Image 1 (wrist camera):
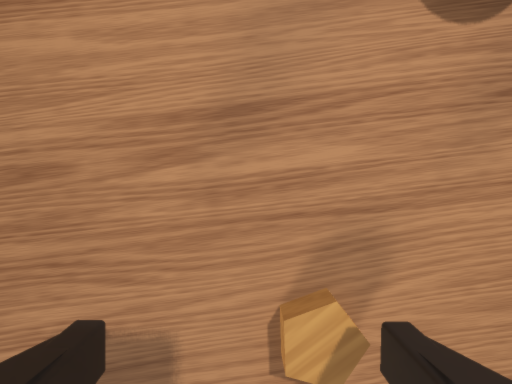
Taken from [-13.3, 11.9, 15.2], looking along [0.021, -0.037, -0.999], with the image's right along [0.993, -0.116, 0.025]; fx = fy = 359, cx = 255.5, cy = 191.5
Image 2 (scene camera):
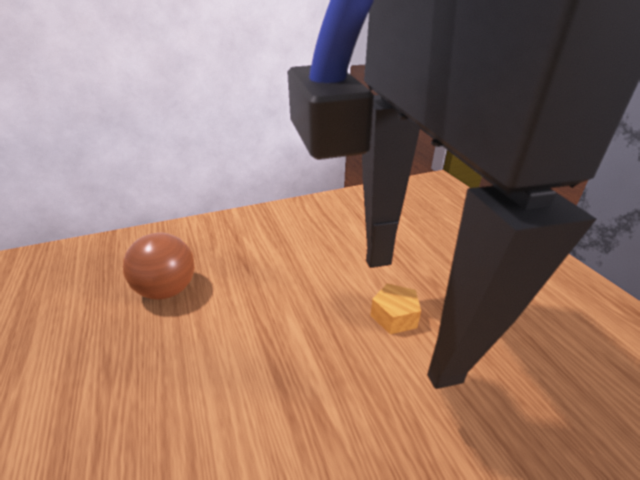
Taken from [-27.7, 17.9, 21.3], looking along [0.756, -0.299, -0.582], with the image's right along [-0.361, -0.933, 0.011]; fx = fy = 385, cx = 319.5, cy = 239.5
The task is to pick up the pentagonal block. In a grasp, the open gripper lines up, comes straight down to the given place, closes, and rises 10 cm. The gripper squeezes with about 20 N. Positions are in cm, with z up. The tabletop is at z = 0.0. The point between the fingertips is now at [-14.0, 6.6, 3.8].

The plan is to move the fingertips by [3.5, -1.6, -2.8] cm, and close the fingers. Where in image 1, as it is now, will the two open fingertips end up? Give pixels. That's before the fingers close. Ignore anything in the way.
[225, 341] and [443, 342]

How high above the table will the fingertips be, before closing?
1.0 cm

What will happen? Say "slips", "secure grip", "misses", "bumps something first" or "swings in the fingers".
secure grip

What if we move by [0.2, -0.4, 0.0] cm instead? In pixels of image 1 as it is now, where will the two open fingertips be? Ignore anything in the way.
[113, 357] and [386, 358]

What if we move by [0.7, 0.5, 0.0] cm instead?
[125, 327] and [399, 328]
